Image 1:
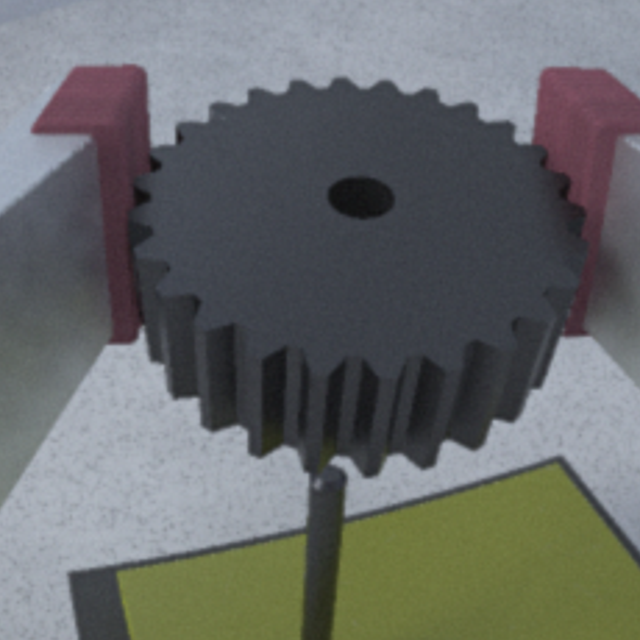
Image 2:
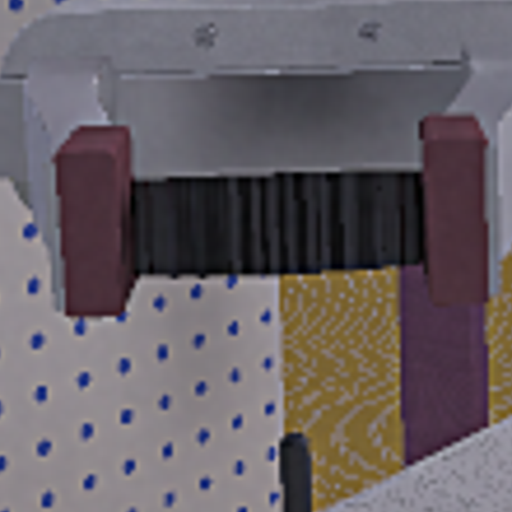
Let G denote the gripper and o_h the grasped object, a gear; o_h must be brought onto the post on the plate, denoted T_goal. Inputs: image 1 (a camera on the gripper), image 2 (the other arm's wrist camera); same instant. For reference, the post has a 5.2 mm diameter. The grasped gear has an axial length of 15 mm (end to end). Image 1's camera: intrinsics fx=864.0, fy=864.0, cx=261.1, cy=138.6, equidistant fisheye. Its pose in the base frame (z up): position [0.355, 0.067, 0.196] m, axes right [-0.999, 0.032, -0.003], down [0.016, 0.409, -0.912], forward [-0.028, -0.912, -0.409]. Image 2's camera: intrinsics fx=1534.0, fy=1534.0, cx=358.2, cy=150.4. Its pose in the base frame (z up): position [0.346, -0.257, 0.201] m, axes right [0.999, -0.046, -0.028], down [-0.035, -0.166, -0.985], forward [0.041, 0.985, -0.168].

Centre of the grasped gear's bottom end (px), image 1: (350, 301)
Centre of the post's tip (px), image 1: (328, 472)
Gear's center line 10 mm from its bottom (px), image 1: (357, 235)
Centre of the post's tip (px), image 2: (294, 436)
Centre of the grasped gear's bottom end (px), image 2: (280, 268)
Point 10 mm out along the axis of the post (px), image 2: (292, 378)
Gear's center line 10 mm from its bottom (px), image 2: (278, 206)
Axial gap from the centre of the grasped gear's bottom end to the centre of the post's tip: 29 mm
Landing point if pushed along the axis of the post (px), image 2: (286, 435)
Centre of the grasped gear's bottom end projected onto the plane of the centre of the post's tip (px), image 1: (338, 475)

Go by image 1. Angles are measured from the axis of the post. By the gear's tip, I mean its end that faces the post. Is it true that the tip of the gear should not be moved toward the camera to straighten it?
No

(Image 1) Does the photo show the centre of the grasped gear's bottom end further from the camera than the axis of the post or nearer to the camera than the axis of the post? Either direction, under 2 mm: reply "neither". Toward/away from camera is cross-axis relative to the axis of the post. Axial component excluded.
neither

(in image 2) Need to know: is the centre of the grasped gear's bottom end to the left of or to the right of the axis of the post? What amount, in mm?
Left, 1 mm

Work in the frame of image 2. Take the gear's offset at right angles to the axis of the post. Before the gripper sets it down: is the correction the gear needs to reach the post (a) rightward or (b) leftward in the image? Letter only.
a
